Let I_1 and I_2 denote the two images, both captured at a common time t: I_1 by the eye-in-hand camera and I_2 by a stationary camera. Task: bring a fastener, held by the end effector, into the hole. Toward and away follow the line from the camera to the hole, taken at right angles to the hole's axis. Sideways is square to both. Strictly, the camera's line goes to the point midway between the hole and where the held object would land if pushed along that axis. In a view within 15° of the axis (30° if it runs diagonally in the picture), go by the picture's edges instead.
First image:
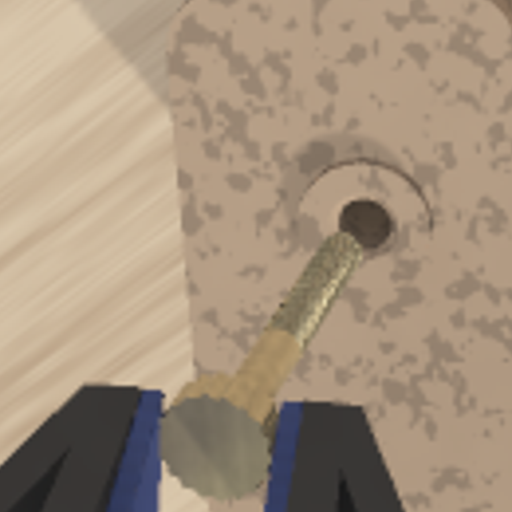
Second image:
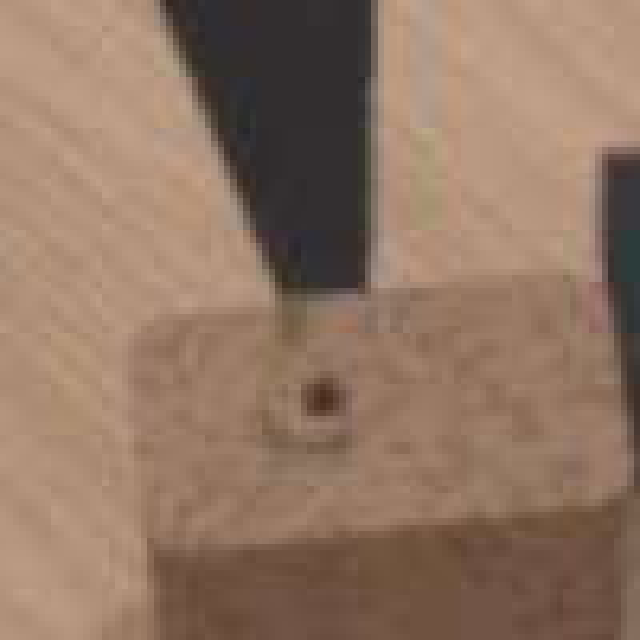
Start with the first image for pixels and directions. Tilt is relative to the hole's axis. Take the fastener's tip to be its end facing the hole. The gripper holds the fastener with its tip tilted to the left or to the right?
The tip is tilted to the right.

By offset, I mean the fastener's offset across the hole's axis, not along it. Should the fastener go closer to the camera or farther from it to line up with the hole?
Farther

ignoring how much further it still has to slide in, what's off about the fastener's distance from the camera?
it's too close

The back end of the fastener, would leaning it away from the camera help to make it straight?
No
